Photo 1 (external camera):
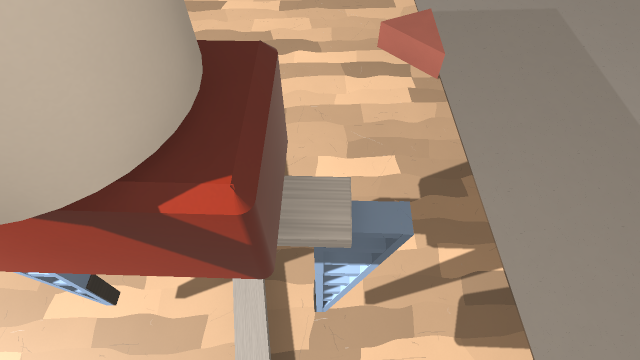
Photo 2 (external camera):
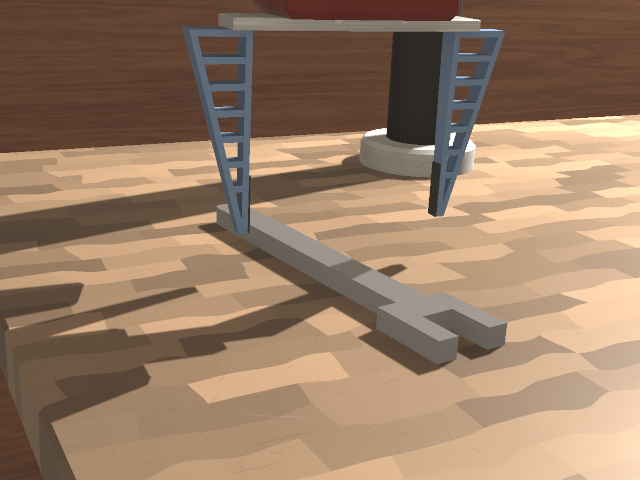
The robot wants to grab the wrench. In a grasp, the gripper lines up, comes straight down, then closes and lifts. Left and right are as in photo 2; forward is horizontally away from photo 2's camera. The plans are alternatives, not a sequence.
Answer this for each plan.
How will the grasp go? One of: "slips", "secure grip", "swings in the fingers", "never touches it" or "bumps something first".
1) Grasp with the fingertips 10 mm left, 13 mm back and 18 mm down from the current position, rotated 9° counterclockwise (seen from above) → secure grip
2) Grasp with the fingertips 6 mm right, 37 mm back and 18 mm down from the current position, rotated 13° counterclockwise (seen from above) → secure grip
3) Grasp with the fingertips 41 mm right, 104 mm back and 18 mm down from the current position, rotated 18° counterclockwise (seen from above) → swings in the fingers
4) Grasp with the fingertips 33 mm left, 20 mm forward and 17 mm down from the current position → swings in the fingers
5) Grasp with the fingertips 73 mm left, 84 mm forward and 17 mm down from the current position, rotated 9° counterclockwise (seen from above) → never touches it
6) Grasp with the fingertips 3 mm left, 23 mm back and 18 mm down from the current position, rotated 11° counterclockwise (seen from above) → secure grip
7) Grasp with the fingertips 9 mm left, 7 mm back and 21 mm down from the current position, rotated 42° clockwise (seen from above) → swings in the fingers
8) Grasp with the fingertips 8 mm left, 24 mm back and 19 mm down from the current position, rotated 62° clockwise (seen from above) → bumps something first
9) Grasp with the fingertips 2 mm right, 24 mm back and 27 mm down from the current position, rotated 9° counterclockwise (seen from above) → bumps something first
